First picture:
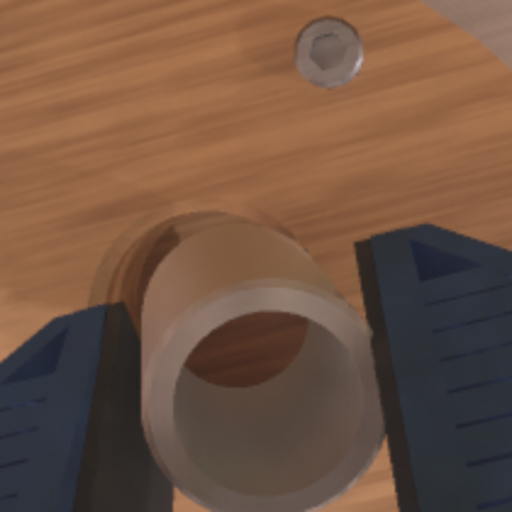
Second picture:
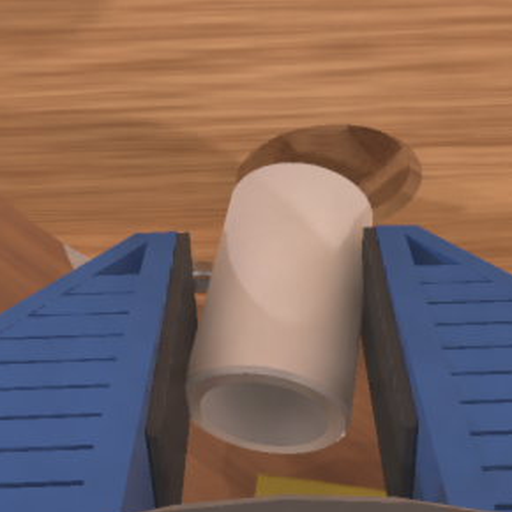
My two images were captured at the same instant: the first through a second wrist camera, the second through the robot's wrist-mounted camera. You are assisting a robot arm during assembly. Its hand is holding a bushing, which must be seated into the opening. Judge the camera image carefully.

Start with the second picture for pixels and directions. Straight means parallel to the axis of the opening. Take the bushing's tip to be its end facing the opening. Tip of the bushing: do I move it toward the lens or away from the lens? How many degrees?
Toward the lens, 8°

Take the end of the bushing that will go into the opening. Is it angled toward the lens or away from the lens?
Away from the lens

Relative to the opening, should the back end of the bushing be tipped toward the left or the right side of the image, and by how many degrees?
Toward the right side, 10 degrees

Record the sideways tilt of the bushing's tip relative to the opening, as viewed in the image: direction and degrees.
Right, 10°

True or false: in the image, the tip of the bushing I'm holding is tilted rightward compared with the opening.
True

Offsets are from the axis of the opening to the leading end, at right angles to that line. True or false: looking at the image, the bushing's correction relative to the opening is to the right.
True
